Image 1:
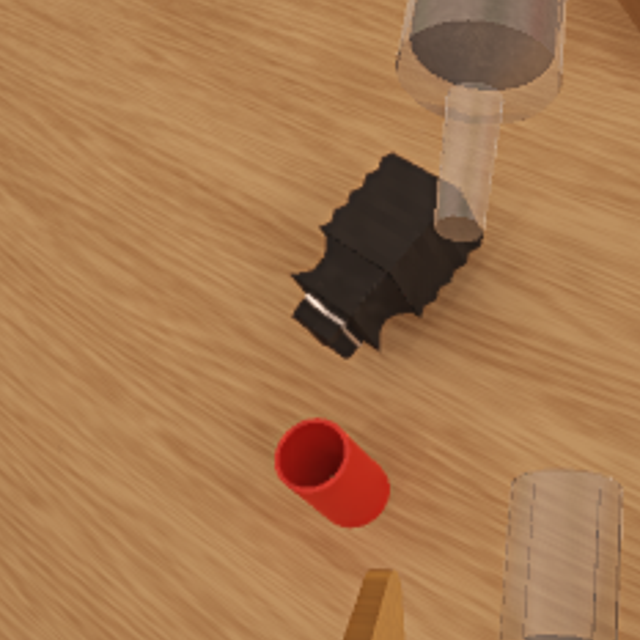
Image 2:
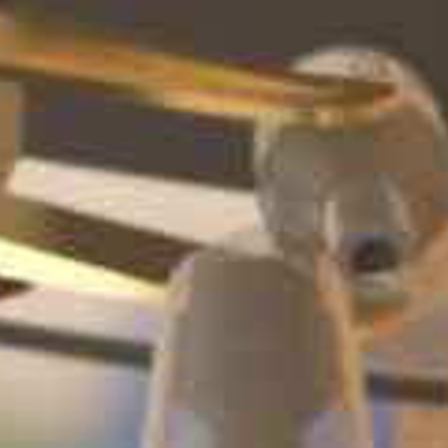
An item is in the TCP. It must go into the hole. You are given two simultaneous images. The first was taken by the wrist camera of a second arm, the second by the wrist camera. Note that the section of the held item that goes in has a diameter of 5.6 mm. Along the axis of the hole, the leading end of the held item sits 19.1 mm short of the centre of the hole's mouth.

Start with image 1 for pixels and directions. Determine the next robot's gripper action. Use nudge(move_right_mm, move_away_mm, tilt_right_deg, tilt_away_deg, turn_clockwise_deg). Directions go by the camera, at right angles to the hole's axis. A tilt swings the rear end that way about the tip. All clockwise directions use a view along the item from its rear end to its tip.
nudge(11.5, 12.3, 0, 0, 0)
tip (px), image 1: [459, 229]
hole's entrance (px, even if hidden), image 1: [566, 484]
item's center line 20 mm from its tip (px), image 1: [480, 58]
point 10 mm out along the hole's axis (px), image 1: [572, 385]
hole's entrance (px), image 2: [375, 262]
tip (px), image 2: [254, 244]
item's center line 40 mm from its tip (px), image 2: [257, 431]
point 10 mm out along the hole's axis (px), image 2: [382, 296]
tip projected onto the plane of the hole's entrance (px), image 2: [253, 183]
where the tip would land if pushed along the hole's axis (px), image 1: [435, 427]
